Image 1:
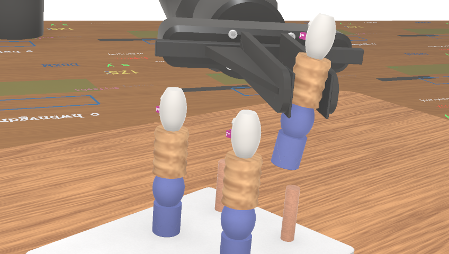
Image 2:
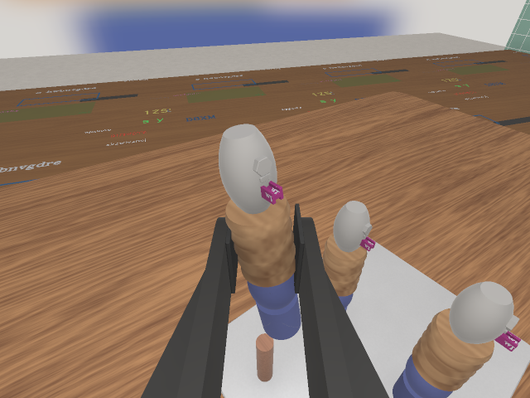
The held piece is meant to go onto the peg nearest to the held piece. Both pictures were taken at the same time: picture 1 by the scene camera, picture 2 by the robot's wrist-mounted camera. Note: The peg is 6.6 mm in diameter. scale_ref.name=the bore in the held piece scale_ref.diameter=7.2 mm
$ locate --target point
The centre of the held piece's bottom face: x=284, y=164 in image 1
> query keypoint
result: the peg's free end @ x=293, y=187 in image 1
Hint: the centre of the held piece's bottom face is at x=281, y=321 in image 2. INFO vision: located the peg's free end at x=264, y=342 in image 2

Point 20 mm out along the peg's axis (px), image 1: x=297, y=147
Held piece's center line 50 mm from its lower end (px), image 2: x=257, y=210
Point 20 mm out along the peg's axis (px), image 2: x=264, y=312
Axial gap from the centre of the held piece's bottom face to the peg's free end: 12 mm
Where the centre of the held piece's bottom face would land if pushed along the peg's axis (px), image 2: x=280, y=338
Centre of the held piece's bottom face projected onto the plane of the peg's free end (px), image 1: x=281, y=188
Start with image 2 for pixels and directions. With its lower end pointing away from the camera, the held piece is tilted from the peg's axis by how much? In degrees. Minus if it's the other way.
0
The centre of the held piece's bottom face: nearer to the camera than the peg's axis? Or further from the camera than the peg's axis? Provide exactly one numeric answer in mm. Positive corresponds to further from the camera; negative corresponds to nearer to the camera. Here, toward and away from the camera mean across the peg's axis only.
2
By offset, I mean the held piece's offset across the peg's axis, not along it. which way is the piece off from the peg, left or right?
right
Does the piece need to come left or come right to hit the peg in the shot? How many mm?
Left, 6 mm
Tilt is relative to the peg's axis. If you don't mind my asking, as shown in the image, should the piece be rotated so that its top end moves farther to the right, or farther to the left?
Its top end should move 9° farther to the right.
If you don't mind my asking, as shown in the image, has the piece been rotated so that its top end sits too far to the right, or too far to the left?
Its top end sits 9° too far to the left.
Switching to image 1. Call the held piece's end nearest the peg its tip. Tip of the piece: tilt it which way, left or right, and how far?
9° to the right
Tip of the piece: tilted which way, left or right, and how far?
9° to the left
